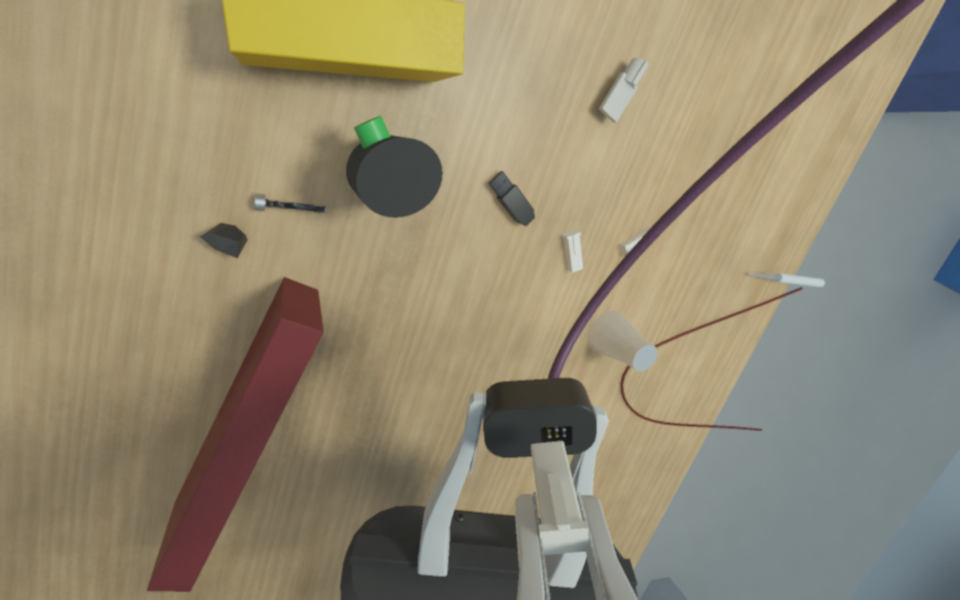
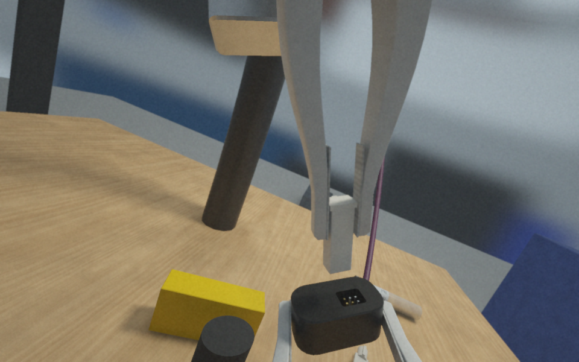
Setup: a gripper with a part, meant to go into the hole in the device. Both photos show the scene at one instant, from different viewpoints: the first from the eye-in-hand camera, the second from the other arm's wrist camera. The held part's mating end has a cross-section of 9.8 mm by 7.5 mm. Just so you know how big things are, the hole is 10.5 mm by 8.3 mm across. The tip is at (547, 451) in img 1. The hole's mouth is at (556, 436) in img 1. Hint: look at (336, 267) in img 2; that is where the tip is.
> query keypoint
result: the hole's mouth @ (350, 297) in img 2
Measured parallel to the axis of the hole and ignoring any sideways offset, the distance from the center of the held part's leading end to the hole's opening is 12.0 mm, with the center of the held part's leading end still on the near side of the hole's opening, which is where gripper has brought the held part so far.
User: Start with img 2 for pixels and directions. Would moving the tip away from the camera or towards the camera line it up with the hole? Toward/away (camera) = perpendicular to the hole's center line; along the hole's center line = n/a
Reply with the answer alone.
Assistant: Towards
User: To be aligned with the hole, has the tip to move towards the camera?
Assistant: Yes
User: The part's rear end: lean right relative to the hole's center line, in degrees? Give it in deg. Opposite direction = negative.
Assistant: 0
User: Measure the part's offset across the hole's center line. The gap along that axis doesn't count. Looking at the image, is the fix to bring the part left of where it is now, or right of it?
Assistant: The fix is to bring it right.
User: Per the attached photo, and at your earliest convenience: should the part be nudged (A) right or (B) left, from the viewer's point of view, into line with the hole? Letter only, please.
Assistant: A
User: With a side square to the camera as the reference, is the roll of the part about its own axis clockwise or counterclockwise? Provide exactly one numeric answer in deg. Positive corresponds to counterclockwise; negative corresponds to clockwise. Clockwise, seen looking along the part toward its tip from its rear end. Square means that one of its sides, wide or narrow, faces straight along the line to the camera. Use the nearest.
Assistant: 27
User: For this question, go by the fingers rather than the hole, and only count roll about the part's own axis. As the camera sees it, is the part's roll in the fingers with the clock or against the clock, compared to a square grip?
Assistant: against the clock
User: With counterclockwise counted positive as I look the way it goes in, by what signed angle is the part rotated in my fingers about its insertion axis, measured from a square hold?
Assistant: 8°
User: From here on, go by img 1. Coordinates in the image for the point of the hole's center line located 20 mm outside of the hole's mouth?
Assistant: (567, 484)
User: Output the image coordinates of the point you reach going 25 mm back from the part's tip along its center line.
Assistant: (561, 524)
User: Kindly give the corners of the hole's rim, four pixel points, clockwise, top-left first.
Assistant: (540, 427), (572, 425), (572, 445), (541, 447)
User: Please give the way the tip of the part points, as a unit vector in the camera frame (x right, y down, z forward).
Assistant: [0.01, -0.39, 0.92]
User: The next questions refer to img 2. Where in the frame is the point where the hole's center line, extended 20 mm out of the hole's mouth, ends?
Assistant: (353, 255)
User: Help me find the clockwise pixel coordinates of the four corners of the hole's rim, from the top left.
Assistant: (334, 292), (357, 288), (367, 302), (343, 307)
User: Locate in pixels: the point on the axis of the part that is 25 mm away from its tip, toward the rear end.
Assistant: (339, 211)
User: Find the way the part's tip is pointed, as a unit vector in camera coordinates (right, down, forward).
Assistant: [0.02, 0.95, 0.30]
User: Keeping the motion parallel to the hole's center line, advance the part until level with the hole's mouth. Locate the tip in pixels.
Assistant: (335, 290)
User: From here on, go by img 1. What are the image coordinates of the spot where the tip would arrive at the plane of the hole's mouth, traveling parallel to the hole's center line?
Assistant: (542, 425)
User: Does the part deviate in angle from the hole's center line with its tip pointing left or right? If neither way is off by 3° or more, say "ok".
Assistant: ok
